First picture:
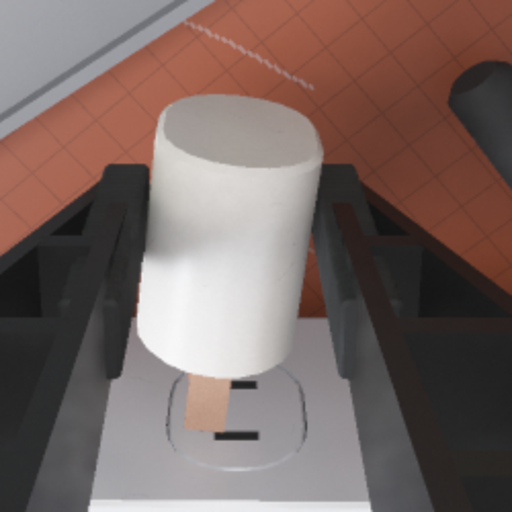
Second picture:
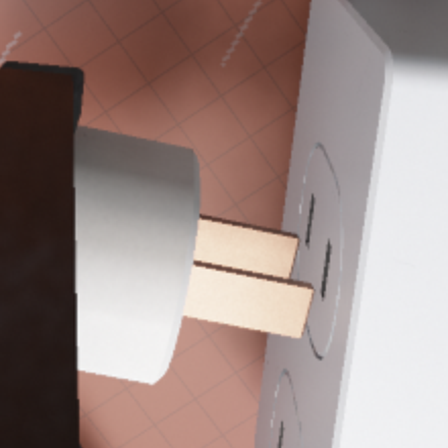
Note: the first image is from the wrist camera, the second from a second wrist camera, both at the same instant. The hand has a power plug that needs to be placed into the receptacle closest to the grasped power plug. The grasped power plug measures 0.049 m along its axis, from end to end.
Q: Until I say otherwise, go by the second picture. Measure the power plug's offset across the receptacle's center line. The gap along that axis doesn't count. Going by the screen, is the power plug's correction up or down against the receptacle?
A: The correction is up on the screen.
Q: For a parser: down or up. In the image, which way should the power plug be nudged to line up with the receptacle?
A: up
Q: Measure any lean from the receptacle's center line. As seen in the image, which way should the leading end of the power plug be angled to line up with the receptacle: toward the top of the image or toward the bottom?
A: top
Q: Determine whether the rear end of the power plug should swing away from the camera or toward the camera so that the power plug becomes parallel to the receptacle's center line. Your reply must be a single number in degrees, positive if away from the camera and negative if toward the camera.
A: 3
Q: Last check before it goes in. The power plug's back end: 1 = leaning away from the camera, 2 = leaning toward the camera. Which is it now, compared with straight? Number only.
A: 2
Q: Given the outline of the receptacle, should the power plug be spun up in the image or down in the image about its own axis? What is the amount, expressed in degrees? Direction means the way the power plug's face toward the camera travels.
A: 1° down
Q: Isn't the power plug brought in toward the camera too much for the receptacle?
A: No
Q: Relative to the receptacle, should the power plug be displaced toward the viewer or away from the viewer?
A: Toward the viewer
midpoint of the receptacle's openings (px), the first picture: (236, 409)
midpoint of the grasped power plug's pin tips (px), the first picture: (204, 403)
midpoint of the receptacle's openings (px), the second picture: (317, 244)
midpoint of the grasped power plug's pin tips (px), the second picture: (301, 283)
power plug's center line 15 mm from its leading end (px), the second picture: (185, 260)
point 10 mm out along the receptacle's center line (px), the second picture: (238, 237)
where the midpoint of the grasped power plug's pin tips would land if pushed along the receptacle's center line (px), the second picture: (312, 284)
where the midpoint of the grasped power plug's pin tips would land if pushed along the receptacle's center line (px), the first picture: (204, 410)
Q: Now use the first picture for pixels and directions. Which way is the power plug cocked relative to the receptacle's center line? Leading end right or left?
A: left
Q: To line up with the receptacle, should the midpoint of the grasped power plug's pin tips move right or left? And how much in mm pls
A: 5.3 mm right
